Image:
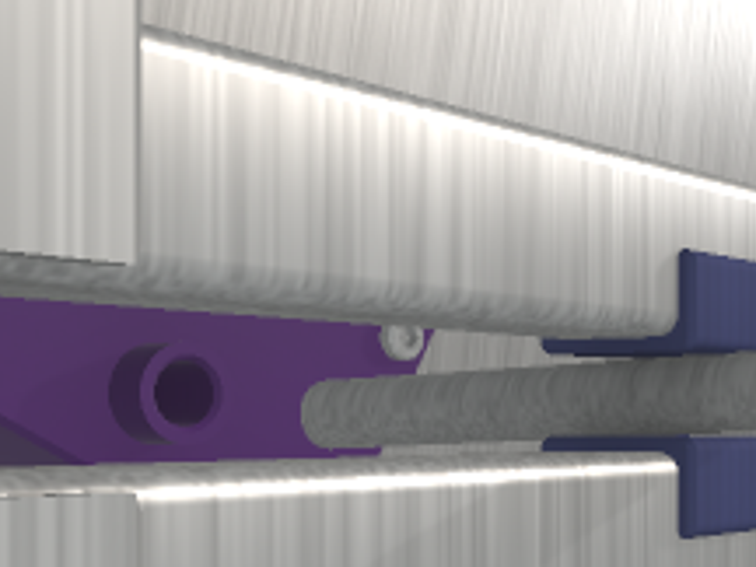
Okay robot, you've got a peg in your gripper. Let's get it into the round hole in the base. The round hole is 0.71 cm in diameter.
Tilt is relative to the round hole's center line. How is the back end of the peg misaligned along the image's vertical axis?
Tilted up
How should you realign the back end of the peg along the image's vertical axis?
Tilt it down
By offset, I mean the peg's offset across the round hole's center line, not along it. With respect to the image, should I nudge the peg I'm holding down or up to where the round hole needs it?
up
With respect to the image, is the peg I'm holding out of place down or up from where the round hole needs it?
down
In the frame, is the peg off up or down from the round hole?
down
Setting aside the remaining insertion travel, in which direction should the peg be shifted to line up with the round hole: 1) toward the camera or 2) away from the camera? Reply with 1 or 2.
2
